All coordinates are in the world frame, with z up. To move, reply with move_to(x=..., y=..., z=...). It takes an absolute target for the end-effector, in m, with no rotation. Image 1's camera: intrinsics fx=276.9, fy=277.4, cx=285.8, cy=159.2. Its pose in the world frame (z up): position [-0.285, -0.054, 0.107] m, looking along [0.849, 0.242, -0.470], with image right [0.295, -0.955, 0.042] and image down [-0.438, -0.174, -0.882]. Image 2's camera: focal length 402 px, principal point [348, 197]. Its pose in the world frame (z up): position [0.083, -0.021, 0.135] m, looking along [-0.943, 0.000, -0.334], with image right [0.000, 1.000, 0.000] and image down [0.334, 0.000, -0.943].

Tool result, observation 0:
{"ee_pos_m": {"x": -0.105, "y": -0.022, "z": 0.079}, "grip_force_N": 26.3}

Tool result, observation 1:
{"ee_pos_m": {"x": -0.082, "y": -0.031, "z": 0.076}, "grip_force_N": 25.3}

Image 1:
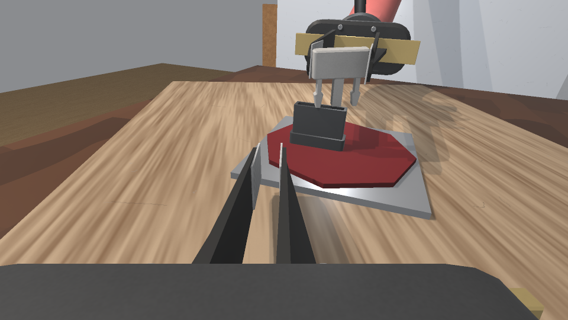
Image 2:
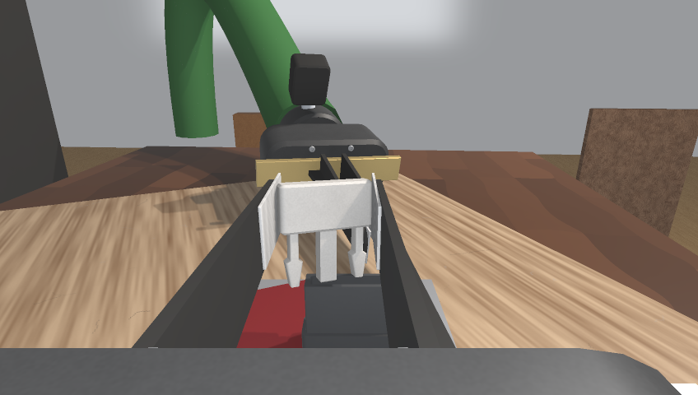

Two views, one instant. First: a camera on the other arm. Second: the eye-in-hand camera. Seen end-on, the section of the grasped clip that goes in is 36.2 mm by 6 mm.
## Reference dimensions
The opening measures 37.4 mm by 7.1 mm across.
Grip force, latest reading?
25.3 N
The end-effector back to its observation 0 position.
move_to(x=-0.105, y=-0.022, z=0.079)
